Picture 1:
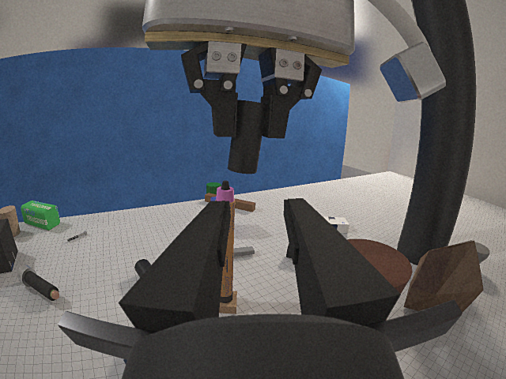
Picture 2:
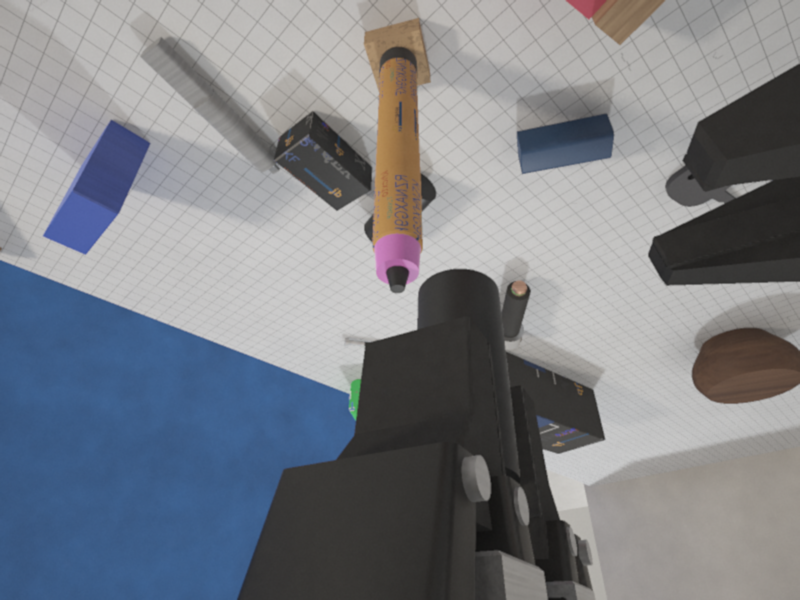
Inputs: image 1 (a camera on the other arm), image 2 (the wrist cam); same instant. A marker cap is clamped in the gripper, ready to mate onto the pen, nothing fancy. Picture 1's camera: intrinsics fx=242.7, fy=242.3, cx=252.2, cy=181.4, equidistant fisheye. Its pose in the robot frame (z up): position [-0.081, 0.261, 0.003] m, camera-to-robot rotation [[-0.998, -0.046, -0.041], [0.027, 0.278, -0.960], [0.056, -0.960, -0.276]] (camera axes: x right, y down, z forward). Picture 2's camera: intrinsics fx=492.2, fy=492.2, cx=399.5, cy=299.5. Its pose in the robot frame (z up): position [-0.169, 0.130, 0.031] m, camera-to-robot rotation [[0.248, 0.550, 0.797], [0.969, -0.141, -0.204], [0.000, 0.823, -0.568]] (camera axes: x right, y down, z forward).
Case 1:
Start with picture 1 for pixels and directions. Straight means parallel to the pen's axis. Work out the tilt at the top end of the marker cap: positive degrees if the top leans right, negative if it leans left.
+5°
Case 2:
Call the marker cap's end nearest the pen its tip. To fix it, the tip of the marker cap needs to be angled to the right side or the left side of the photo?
It needs to be angled to the right side.
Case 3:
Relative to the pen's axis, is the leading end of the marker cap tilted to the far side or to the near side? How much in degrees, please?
1 degree to the near side
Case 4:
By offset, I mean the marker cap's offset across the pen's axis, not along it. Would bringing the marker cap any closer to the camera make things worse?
Yes
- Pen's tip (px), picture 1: [225, 181]
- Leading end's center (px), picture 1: [242, 170]
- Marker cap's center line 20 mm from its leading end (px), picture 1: [246, 137]
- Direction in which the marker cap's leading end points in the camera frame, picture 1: [-0.14, 0.96, 0.25]
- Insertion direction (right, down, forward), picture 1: [-0.06, 0.96, 0.28]
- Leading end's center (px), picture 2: [458, 294]
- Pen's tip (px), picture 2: [397, 289]
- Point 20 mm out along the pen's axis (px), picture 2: [397, 358]
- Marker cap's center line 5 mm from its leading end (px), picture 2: [458, 312]
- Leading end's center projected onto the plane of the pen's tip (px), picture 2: [454, 252]
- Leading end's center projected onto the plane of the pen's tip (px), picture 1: [241, 189]
